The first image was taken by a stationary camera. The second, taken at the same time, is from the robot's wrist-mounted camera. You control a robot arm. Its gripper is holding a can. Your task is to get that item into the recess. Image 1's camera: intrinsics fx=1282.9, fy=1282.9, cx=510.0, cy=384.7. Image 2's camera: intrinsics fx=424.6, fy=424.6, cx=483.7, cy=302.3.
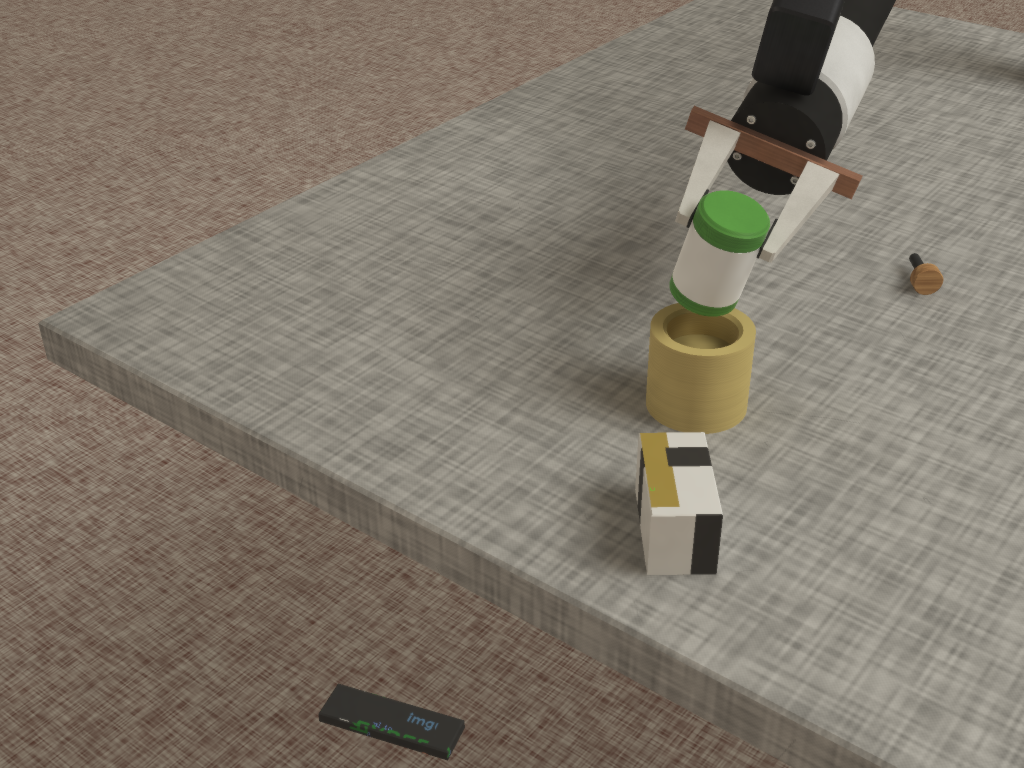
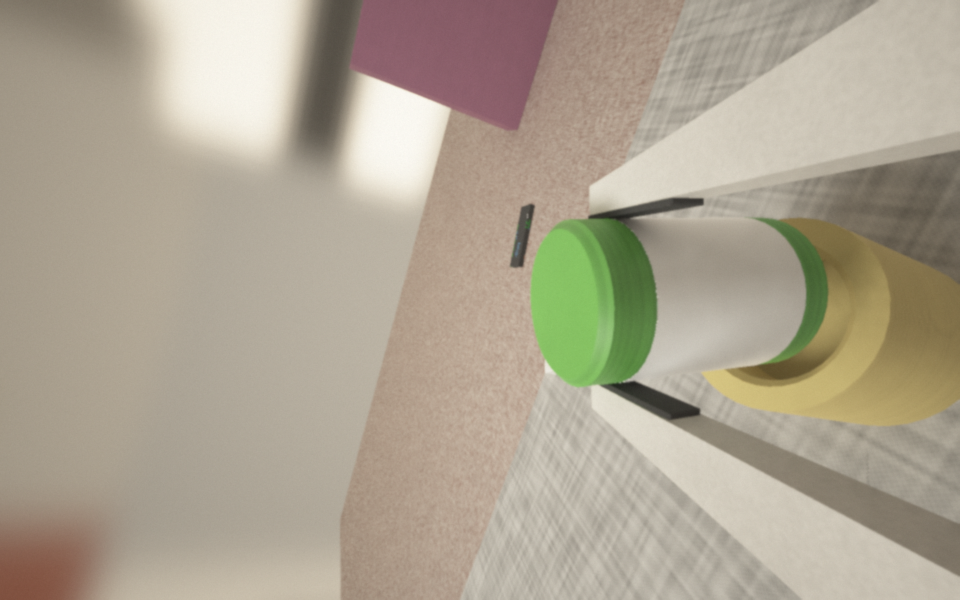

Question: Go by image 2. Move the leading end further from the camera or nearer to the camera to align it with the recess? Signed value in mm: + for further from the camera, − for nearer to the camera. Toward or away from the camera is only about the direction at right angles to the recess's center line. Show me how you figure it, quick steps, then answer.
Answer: Image 2: leading end at (758, 290), recess at (767, 312)
Image 1: leading end at (702, 294), recess at (703, 327)
Let g be the gap along the axis, d the offset away from image 2's camera, and s the offset downward in image 2
s ≈ -4.8 mm
In image 2 it looks 3.4 mm out along the axis: 0.57 g + 0.82 d + 0.02 s = 3.4
In image 1 it looks 16.7 mm out along the axis: 0.85 g - 0.48 d - 0.22 s = 16.7
Solving: g = 14.9 mm, d = -6.1 mm
Answer: 6.1

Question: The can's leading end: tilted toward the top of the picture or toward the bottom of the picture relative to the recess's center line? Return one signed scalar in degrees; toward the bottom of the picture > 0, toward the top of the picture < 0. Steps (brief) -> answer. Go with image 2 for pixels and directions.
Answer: Leading end at (758, 290)
50 mm back along its center line: (580, 302)
If it were straight, that would be at (600, 241)
The difference has a component of 64.8 px toward the bottom of the picture
At about 4.73 px/mm, that's 64.8 / 4.73 = 13.7 mm
Its tail end leans asin(13.7 / 50) = 16° that way, so its leading end points toward the top of the picture
Answer: -16

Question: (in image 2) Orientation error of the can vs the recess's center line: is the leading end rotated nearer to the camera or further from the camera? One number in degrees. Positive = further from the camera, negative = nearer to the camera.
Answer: -3
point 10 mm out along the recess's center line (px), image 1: (704, 310)
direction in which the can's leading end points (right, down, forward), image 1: [-0.19, 0.68, 0.71]
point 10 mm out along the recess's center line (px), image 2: (743, 305)
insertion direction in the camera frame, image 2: [0.90, 0.19, 0.38]
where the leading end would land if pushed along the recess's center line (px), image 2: (795, 301)
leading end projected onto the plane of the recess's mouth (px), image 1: (699, 319)

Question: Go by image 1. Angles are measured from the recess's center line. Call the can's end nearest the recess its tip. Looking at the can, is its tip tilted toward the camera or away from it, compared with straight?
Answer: away

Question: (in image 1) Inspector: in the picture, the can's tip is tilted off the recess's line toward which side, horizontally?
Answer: Left
